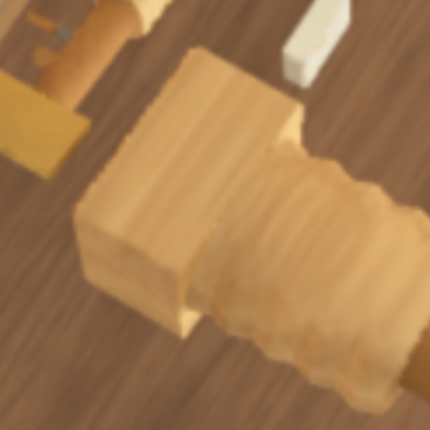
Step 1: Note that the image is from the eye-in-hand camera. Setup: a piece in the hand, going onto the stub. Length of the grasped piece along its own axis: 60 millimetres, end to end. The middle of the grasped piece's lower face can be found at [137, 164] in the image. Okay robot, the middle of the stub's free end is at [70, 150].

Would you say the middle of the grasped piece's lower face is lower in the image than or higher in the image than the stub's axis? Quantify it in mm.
Higher, 2 mm
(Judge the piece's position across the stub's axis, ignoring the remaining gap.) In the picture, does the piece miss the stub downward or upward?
It misses upward in the picture.
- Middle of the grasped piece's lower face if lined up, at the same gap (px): [124, 181]
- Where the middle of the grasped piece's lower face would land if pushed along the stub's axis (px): [83, 134]
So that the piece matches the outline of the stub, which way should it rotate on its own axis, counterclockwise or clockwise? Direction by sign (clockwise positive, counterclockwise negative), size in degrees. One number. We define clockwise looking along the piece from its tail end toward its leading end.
7
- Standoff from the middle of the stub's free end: 5 mm
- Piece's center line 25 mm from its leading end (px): [410, 322]
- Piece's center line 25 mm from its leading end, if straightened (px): [412, 319]
